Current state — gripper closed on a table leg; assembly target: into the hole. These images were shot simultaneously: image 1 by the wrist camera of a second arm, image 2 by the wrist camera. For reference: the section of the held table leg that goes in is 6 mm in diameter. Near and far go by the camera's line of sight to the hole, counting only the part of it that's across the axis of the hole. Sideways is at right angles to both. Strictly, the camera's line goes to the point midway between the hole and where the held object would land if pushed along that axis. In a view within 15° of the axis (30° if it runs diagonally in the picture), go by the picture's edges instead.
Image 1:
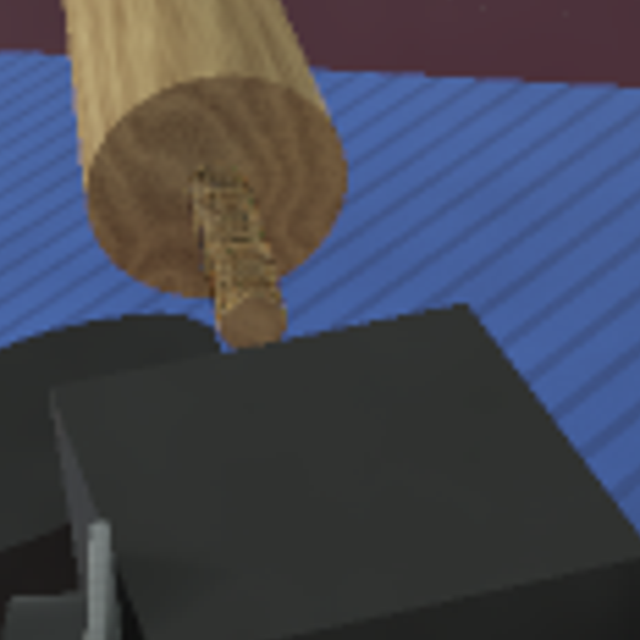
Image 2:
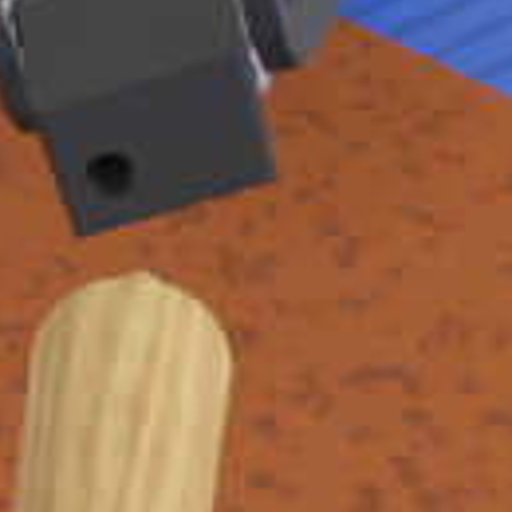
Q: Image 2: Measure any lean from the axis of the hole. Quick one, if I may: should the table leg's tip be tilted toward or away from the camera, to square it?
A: Toward
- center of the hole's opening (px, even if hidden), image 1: x=370, y=484
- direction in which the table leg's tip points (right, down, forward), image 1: [0.15, 0.61, -0.78]
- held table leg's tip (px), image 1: x=253, y=325
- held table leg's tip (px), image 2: x=140, y=291
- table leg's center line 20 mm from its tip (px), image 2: x=130, y=366
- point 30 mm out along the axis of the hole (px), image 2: x=127, y=298

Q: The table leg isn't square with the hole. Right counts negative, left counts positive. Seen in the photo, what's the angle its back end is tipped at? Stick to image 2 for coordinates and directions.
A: 7°
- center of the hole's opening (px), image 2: x=110, y=176
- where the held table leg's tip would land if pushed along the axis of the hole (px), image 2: x=122, y=175
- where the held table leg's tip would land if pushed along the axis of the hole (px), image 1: x=348, y=494

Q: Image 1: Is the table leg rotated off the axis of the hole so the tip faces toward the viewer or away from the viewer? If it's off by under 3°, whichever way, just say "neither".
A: away

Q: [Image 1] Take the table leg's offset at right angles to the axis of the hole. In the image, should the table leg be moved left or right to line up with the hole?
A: Right
